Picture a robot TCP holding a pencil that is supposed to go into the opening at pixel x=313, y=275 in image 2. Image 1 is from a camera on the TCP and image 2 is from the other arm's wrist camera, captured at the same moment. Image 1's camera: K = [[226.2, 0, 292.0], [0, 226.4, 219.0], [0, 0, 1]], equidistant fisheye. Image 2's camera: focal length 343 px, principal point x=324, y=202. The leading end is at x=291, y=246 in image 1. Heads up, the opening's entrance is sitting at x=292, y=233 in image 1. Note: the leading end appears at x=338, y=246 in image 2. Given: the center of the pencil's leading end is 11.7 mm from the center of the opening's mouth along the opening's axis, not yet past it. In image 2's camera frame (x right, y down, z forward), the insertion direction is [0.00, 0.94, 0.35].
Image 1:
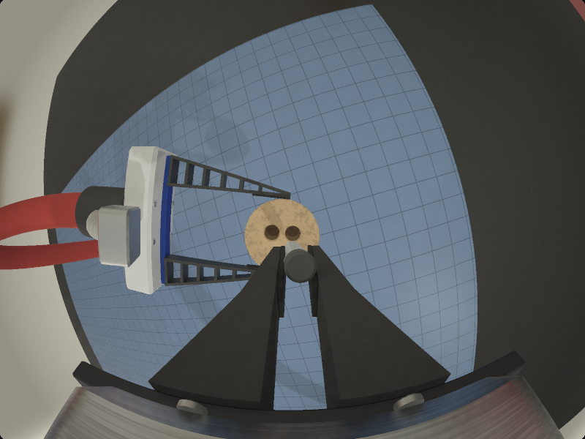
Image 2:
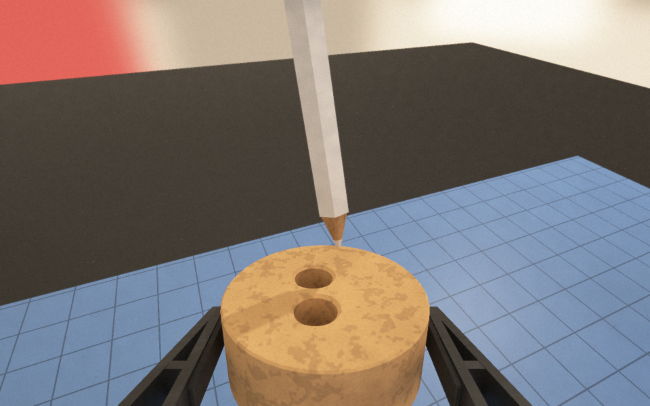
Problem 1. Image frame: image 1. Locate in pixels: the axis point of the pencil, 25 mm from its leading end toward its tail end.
x=292, y=248
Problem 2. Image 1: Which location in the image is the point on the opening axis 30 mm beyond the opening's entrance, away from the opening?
x=293, y=240
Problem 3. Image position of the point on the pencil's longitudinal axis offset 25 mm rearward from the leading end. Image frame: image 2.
x=328, y=175
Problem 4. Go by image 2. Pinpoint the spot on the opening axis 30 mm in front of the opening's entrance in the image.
x=312, y=194
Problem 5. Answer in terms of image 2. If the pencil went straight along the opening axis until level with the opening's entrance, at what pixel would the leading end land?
x=338, y=277
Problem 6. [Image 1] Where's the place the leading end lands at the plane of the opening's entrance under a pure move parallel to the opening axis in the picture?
x=290, y=243
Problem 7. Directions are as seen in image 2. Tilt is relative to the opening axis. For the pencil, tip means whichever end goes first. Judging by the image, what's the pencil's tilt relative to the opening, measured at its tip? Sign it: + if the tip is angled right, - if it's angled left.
9°
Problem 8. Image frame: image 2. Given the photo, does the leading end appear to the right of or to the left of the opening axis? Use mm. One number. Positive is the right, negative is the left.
8.5
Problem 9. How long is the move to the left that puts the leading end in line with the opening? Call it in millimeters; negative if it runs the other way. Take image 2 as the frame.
8.5
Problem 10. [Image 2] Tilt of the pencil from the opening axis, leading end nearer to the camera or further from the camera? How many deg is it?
1 deg further
